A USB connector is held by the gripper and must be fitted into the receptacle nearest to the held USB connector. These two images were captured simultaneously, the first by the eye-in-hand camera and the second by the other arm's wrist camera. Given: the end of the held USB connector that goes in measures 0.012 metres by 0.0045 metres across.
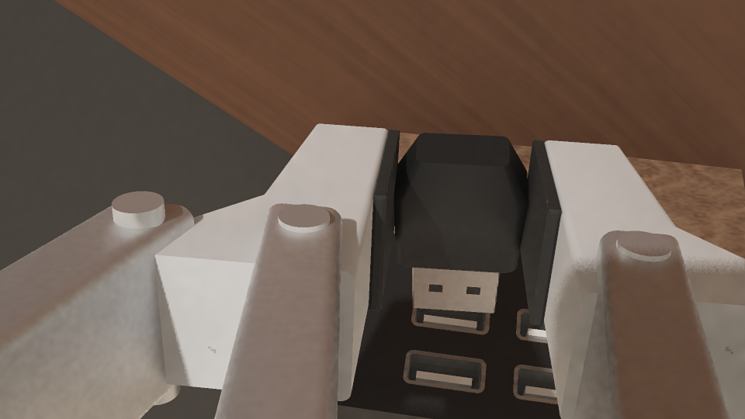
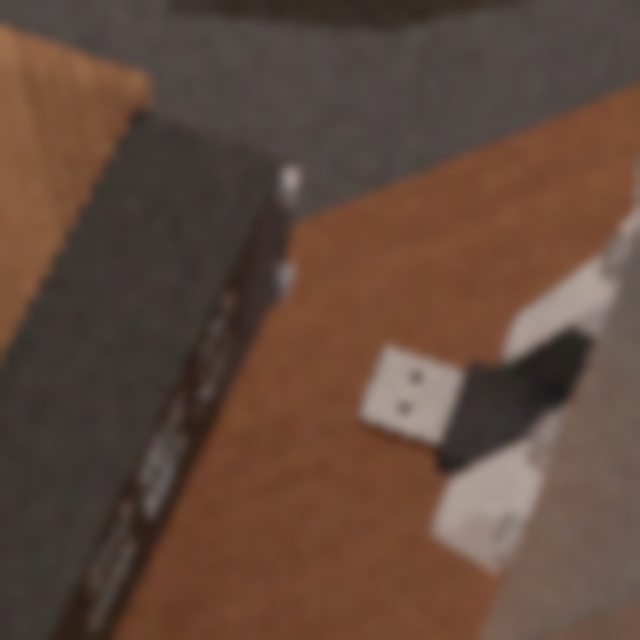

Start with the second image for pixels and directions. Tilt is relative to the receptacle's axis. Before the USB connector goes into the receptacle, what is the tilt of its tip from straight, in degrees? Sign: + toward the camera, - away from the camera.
+3°
